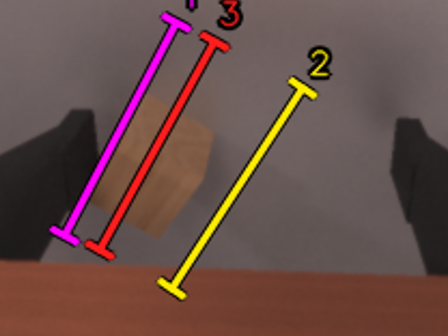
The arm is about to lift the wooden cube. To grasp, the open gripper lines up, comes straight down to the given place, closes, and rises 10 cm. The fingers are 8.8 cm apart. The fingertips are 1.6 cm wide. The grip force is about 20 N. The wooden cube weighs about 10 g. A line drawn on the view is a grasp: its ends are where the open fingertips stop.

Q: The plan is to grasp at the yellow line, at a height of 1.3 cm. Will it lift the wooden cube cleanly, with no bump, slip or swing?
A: No
